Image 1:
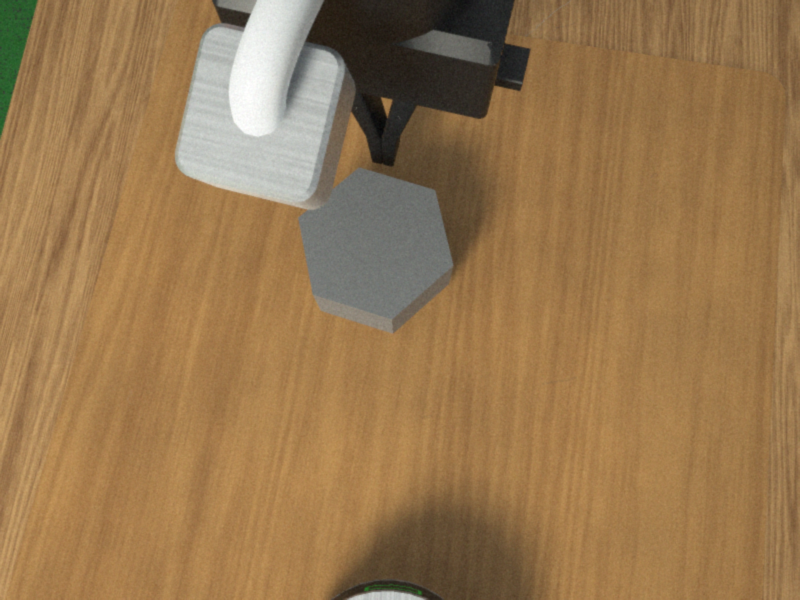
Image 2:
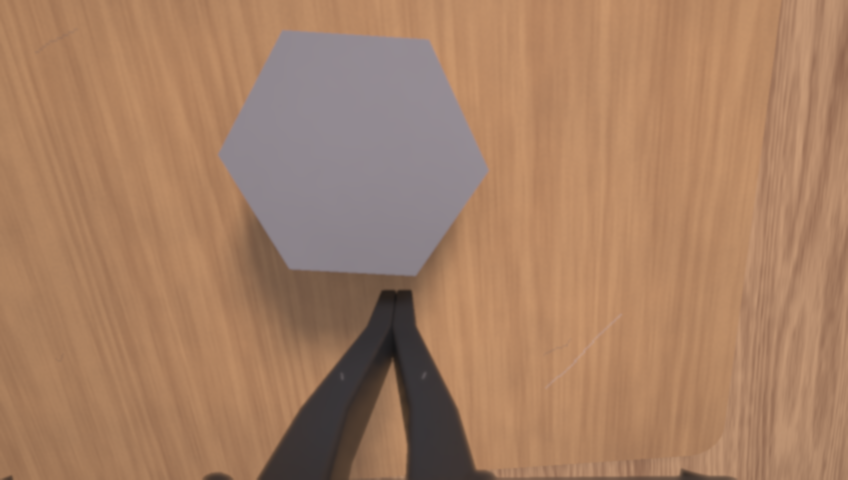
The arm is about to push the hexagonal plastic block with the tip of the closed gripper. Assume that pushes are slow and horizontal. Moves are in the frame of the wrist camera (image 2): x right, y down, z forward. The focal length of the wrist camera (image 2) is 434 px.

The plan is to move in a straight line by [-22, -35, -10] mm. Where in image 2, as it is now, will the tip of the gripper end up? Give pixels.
[329, 208]

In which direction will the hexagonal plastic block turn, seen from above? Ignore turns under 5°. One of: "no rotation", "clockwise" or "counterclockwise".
clockwise

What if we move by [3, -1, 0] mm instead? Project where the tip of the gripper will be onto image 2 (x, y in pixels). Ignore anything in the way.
[404, 303]

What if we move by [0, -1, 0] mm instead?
[397, 304]
